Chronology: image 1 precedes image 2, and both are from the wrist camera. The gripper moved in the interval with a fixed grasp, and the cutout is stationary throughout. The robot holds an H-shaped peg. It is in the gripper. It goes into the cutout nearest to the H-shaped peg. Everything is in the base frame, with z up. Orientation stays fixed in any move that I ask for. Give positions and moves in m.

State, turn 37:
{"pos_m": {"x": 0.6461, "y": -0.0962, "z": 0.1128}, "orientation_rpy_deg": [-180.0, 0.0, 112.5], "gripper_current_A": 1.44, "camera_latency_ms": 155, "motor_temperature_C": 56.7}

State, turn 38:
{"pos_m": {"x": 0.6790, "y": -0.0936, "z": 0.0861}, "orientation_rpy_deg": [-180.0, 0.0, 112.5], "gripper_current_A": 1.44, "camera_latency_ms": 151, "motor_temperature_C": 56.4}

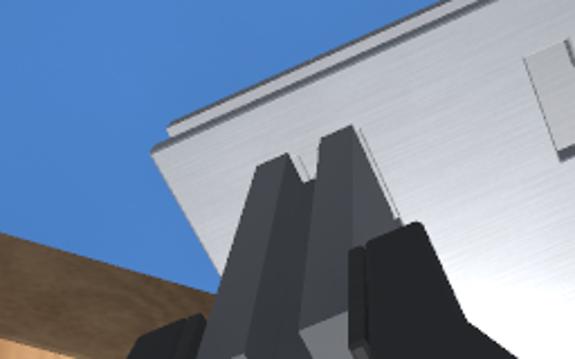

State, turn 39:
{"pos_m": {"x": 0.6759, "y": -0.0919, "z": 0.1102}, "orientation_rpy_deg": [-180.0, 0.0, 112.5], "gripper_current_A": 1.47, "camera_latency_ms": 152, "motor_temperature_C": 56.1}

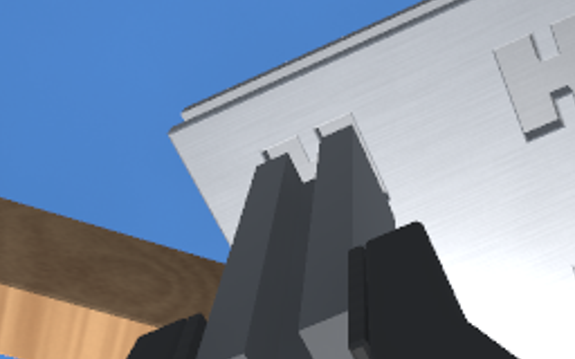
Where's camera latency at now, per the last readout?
152 ms
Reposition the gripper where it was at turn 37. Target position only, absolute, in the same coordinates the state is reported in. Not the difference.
{"x": 0.6461, "y": -0.0962, "z": 0.1128}
